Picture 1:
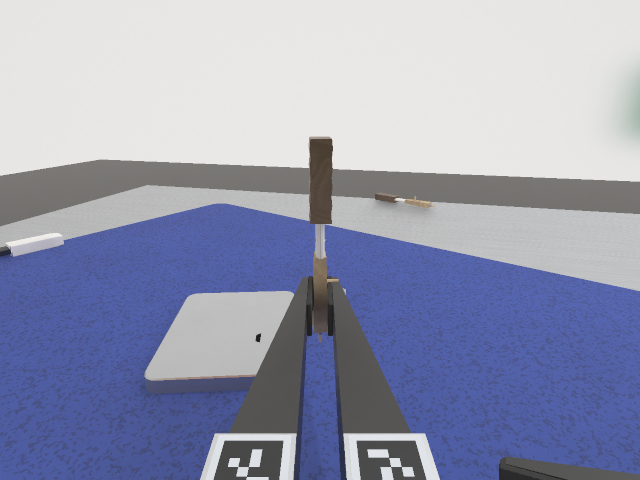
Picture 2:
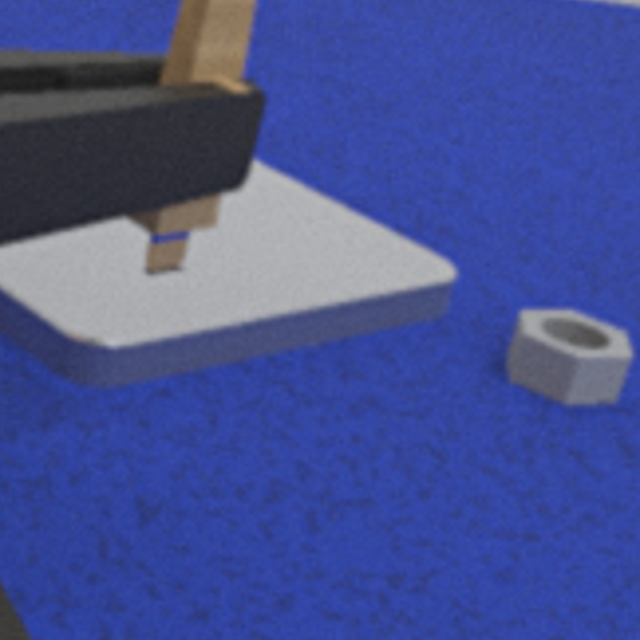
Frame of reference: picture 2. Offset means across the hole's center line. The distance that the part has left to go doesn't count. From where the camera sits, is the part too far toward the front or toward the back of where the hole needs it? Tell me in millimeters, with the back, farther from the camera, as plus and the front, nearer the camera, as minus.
-42.8 mm
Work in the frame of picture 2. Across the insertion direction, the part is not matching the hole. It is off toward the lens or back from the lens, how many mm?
Toward the lens, 42.8 mm.
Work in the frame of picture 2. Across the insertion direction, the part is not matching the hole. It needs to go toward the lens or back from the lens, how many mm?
Back from the lens, 42.8 mm.
